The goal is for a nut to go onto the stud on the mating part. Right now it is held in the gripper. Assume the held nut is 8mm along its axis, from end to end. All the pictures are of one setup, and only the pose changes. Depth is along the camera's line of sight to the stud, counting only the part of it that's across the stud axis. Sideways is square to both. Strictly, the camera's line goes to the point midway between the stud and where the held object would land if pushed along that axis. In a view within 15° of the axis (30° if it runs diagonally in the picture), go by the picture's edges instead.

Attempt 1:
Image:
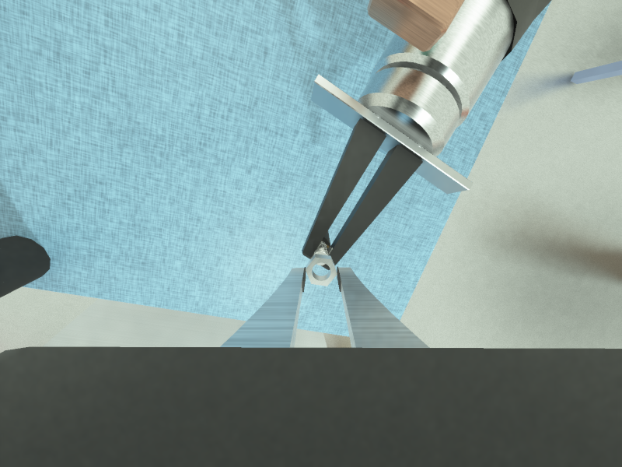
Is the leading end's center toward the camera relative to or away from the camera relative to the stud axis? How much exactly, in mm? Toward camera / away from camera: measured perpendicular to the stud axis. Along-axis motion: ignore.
Away, 2 mm

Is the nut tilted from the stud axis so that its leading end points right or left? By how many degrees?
0°
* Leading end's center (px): [321, 267]

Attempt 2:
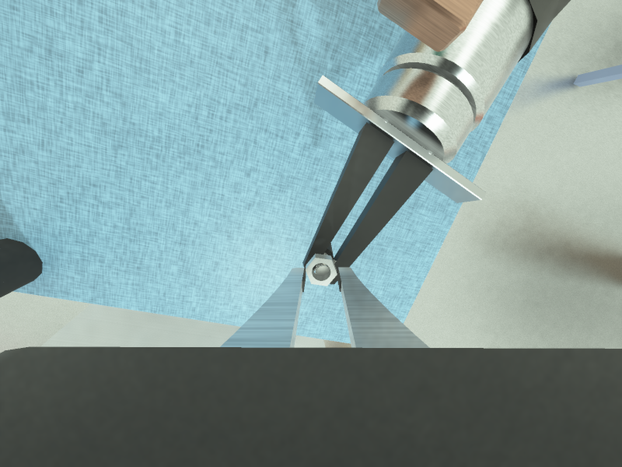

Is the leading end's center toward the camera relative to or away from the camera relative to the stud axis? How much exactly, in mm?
Toward, 4 mm

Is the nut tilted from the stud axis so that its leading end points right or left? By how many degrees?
0°
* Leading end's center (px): [321, 267]

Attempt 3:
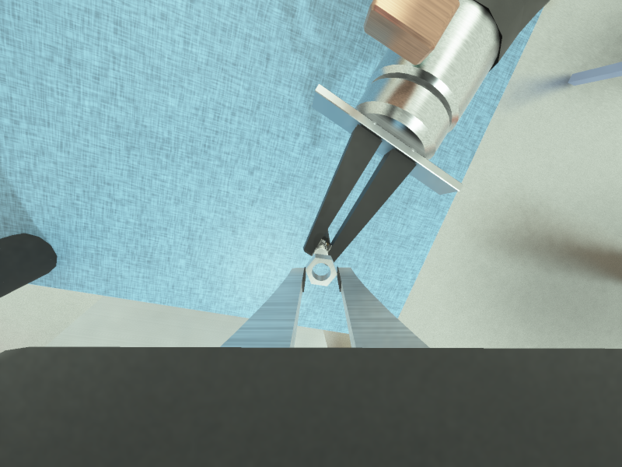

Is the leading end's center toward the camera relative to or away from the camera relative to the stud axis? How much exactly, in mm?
0 mm

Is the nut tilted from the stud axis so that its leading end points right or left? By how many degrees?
0°
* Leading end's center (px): [321, 267]

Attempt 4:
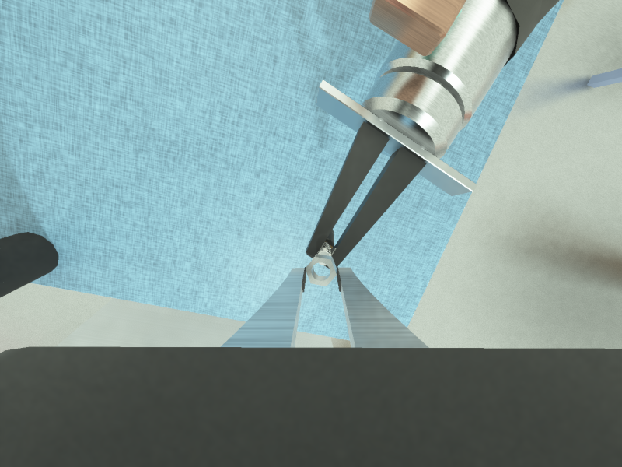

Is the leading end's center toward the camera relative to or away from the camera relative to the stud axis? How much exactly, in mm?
Away, 1 mm

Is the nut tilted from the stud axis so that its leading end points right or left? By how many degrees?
Right, 5°
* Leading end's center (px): [322, 267]

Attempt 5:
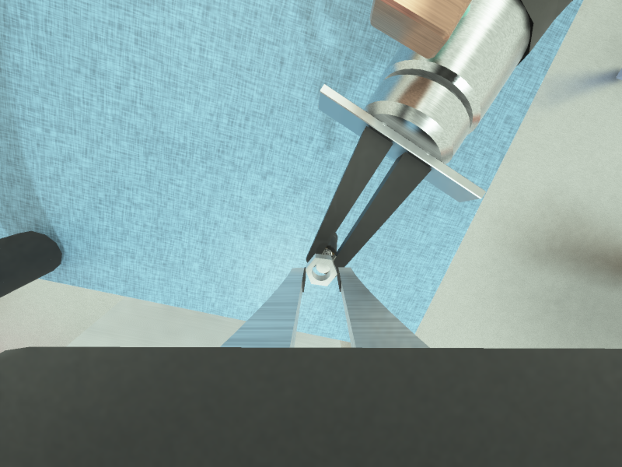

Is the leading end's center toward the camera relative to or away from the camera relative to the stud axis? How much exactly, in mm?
Toward, 3 mm

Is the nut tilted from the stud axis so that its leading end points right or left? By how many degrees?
Left, 5°
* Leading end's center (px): [321, 267]

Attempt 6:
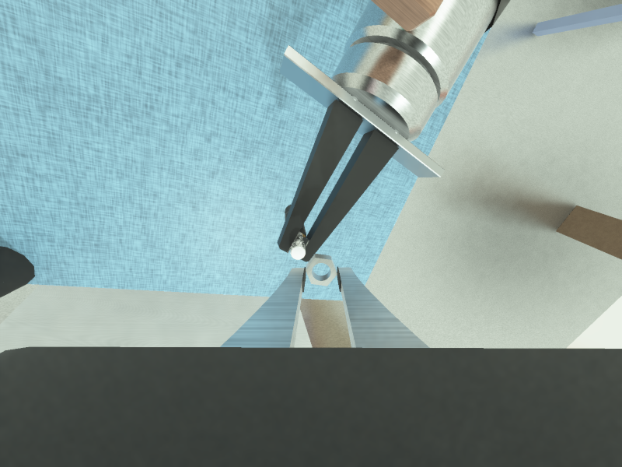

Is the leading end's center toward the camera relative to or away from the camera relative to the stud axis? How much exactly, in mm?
Away, 5 mm

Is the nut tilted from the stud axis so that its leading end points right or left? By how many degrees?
Right, 6°
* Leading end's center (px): [321, 267]

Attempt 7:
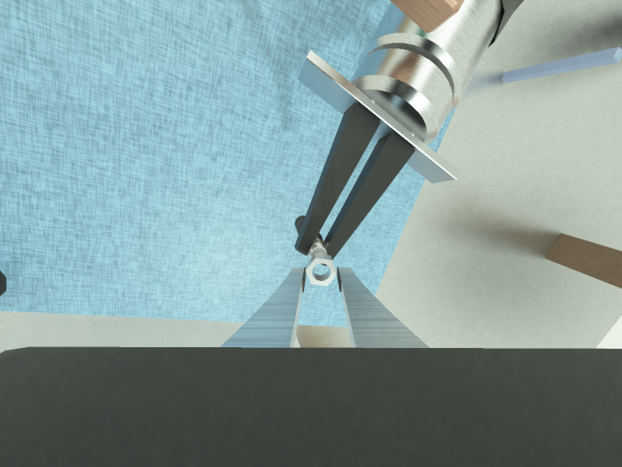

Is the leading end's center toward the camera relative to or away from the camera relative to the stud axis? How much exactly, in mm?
Away, 6 mm

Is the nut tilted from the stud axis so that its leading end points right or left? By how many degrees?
Right, 6°
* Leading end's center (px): [320, 266]

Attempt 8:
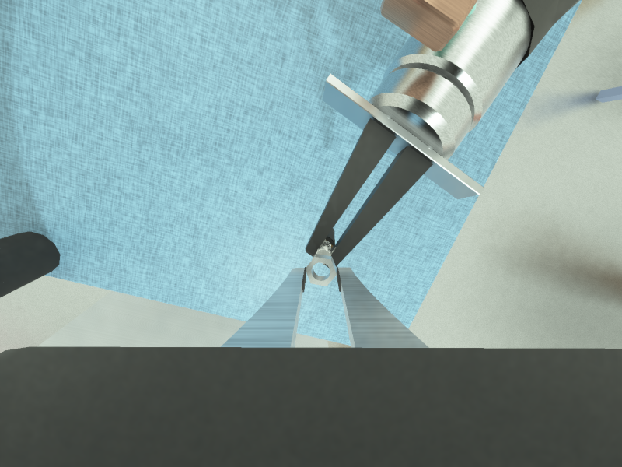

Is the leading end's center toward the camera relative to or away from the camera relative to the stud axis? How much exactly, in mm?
Away, 4 mm

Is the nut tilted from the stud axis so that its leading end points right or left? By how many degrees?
Right, 3°
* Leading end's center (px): [322, 267]
